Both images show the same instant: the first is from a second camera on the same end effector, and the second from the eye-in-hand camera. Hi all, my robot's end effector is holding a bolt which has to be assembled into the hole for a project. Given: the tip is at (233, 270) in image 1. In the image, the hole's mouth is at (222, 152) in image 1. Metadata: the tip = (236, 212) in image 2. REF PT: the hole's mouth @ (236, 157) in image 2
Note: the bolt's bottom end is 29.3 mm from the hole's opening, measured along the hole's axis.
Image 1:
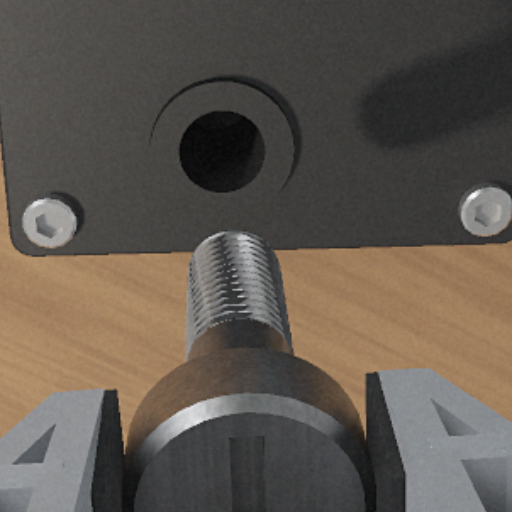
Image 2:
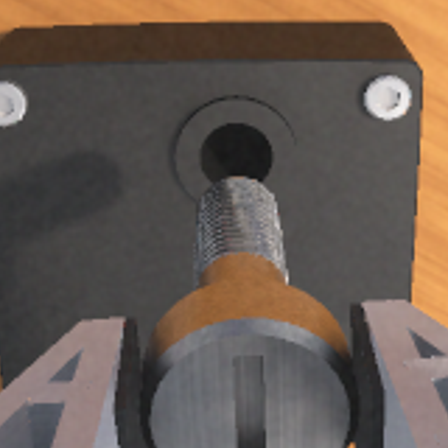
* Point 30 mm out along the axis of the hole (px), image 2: (237, 236)
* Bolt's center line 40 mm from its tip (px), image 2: (248, 389)
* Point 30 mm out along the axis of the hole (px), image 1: (233, 248)
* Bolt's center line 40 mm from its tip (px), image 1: (247, 475)
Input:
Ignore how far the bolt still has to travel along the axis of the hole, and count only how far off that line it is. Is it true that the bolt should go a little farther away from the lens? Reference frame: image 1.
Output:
No
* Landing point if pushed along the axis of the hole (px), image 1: (223, 174)
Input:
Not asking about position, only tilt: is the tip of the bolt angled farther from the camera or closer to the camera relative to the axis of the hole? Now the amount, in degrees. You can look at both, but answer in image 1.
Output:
Farther, 2 degrees
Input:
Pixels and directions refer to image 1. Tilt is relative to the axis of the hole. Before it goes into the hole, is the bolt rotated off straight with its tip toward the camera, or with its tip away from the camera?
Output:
It's rotated with its tip away from the camera.
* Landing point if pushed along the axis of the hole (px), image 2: (235, 139)
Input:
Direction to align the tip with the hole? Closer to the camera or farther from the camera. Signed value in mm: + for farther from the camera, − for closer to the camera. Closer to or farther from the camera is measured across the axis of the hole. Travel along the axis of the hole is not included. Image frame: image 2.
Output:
+2.9
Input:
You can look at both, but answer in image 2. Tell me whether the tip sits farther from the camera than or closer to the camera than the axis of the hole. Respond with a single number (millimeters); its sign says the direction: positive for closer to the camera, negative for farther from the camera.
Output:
+2.9
